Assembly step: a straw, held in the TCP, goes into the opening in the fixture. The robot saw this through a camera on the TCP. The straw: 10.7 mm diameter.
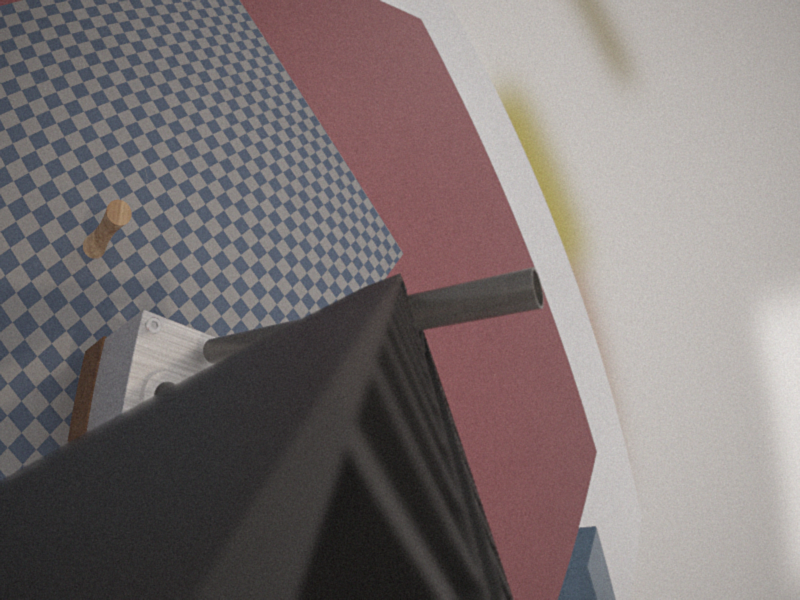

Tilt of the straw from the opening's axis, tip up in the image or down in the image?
up
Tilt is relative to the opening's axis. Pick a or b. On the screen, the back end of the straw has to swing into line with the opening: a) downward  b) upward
b
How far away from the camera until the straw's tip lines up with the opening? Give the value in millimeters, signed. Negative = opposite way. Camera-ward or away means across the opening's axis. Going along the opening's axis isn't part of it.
-26.4
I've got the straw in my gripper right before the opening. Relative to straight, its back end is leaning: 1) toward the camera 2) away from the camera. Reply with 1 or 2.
2
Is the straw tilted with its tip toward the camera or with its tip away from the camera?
It's tilted 4° with its tip toward the camera.
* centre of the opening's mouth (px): (168, 397)
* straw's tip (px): (213, 351)
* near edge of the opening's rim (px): (154, 402)
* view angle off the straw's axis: 36 degrees
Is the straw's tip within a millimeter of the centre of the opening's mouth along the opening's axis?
yes
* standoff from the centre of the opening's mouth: 0.8 mm
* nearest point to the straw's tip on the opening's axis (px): (169, 397)
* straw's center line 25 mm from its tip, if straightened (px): (245, 339)
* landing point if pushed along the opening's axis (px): (212, 351)
